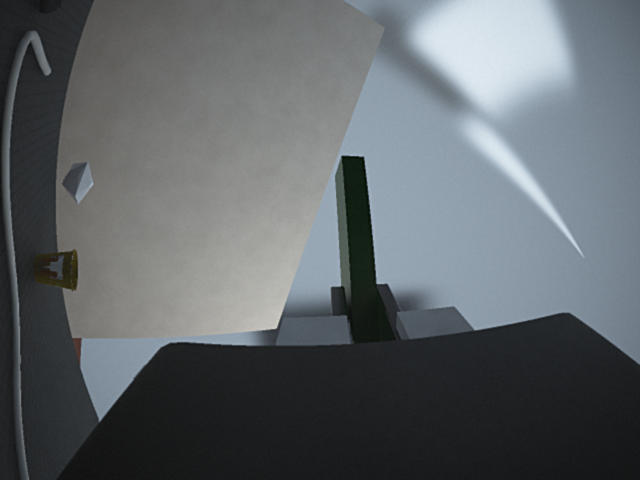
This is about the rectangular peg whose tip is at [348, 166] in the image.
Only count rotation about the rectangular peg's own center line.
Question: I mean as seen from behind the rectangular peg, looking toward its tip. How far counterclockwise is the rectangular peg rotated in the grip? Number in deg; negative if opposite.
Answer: -8.7
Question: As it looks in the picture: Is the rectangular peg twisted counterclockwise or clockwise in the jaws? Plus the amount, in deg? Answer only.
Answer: 8.7° clockwise
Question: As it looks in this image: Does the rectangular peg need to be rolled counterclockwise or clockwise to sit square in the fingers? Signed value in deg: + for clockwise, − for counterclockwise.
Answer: -8.7
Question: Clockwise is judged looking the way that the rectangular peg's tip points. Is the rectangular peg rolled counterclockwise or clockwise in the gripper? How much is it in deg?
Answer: 8.7° clockwise
